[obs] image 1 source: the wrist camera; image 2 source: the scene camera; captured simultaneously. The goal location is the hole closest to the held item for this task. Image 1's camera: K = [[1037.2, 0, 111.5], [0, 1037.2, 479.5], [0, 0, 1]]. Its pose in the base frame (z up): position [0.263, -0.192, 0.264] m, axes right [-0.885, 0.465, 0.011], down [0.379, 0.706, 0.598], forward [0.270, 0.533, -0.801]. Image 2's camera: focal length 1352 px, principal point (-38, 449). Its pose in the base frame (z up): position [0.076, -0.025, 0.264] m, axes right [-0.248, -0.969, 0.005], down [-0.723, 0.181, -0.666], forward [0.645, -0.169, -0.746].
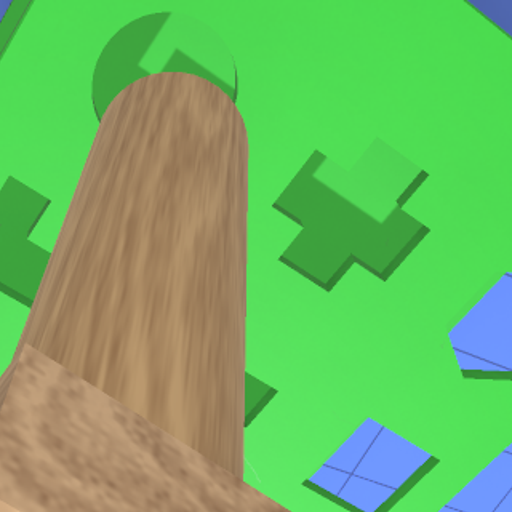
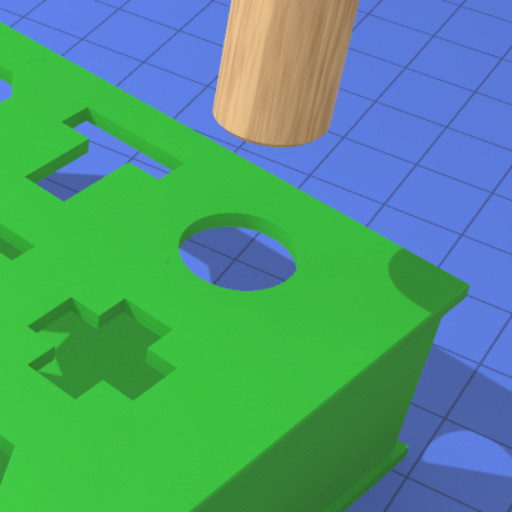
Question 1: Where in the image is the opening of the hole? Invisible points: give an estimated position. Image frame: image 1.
(164, 90)
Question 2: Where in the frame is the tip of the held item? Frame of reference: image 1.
(172, 147)
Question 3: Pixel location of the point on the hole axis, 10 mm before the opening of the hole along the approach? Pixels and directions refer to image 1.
(167, 107)
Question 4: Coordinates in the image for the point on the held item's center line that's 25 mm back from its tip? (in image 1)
(160, 212)
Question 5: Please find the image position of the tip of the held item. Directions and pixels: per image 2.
(269, 121)
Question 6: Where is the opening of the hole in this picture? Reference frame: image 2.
(239, 250)
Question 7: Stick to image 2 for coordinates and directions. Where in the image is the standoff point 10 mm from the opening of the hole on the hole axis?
(246, 213)
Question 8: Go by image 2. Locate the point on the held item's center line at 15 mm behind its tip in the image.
(284, 49)
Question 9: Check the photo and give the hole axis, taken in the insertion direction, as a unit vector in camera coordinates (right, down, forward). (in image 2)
[-0.01, 0.67, 0.75]
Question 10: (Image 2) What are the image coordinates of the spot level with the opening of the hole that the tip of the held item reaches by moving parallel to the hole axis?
(243, 249)
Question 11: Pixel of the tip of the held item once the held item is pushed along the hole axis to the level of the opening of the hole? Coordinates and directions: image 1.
(161, 84)
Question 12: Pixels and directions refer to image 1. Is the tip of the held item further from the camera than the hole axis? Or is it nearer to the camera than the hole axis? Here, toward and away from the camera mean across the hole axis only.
Nearer
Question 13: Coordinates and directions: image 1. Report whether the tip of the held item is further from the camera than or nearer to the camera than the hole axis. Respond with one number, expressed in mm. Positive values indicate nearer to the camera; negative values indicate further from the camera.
+1.0
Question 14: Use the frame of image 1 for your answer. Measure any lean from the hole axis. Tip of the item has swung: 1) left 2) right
2
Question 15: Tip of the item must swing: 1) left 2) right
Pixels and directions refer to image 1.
1
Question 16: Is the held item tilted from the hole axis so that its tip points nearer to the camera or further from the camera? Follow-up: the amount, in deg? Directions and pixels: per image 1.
Further, 1°
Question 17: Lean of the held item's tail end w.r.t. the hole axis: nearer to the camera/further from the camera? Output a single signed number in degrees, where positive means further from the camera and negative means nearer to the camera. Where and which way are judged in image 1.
-1
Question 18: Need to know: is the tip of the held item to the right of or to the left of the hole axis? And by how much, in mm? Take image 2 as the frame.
Right, 0.9 mm
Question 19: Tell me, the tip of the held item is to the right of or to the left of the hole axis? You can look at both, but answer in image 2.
Right
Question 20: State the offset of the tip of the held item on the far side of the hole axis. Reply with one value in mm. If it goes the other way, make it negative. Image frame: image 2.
+0.6
